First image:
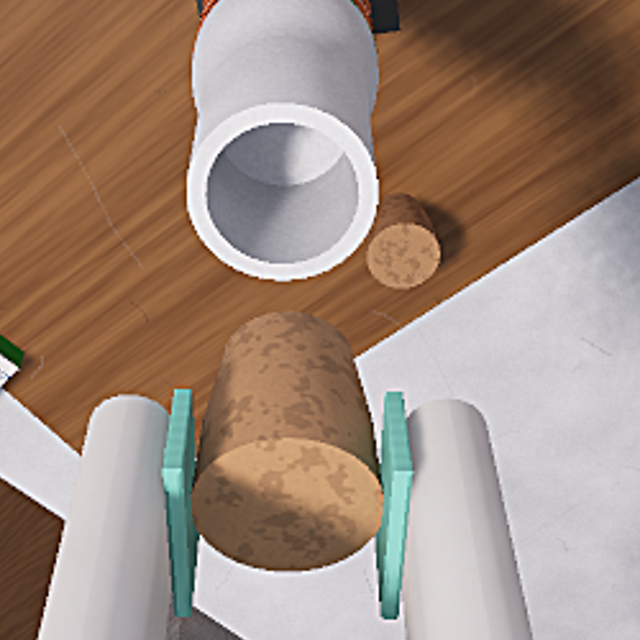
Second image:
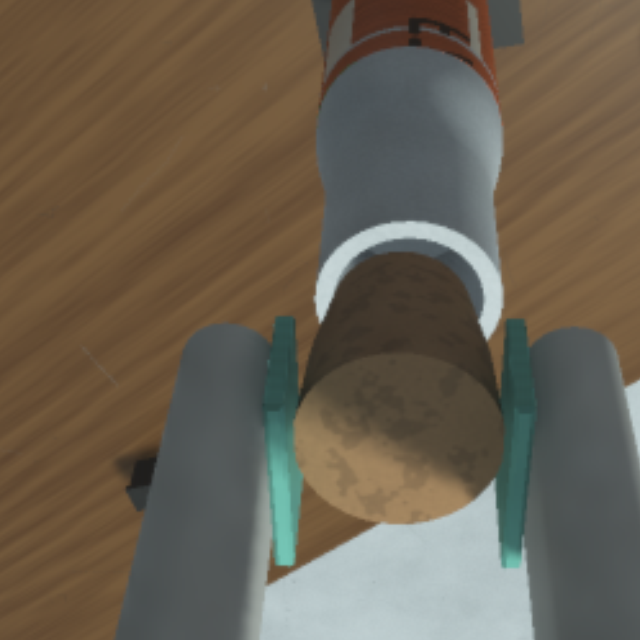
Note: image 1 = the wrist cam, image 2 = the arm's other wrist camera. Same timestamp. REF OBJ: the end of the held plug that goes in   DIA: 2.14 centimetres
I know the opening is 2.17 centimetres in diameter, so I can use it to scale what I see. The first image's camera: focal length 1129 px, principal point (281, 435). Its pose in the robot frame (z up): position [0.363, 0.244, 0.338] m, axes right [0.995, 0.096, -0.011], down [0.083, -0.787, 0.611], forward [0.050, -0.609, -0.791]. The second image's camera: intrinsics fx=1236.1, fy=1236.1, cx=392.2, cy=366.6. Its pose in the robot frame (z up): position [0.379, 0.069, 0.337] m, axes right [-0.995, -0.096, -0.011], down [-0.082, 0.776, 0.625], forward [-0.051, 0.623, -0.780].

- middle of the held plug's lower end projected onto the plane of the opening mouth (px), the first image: (289, 281)
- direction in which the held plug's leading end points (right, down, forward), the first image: [0.01, -0.68, 0.73]
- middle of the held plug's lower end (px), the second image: (401, 313)
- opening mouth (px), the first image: (282, 196)

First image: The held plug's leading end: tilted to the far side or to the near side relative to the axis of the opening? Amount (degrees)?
5° to the near side

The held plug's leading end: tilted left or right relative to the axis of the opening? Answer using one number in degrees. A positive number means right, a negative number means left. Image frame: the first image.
0

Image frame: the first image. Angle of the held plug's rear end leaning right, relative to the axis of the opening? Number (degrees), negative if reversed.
0
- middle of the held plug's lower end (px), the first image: (288, 364)
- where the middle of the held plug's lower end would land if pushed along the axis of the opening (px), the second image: (402, 219)
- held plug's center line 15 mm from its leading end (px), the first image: (287, 441)
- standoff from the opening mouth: 21.8 mm
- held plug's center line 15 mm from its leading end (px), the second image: (400, 381)
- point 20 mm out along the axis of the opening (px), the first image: (280, 265)
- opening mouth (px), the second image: (408, 301)

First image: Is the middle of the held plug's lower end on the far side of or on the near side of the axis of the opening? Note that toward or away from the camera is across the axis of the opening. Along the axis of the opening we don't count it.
far side

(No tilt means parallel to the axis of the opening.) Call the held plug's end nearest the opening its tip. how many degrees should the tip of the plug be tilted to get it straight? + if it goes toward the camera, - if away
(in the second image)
+5°
